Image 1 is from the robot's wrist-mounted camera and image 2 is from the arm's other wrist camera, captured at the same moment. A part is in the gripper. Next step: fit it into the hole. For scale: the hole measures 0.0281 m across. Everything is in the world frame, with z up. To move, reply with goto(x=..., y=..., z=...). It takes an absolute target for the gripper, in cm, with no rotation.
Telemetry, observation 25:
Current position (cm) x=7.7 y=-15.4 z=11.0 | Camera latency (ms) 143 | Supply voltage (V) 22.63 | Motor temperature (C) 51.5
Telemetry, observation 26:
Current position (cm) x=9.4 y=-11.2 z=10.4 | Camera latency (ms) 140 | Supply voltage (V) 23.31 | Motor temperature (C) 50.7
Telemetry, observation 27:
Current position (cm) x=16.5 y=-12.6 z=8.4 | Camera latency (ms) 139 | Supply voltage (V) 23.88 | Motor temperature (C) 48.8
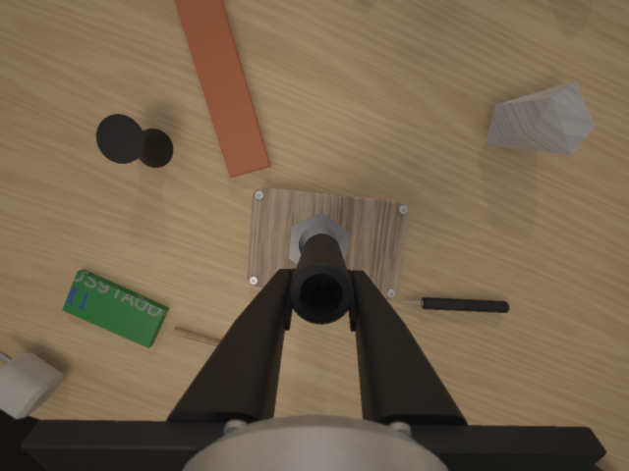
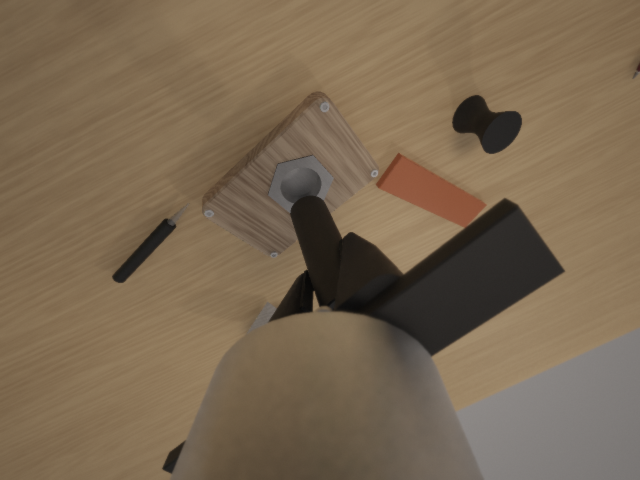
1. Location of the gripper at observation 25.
x=7.7 y=-15.4 z=11.0
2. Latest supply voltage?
23.88 V
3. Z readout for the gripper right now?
8.4
